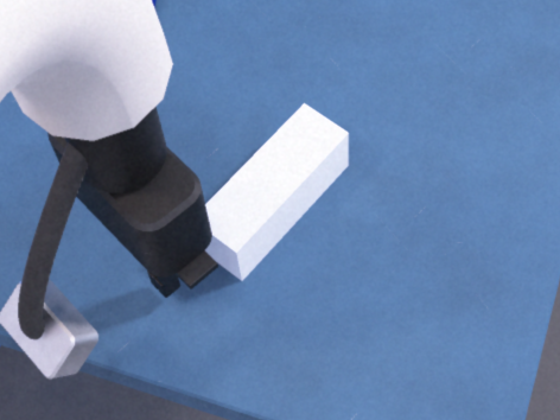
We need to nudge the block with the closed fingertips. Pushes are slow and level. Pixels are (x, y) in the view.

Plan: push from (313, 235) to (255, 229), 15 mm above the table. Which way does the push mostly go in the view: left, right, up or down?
left

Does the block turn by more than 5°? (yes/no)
yes
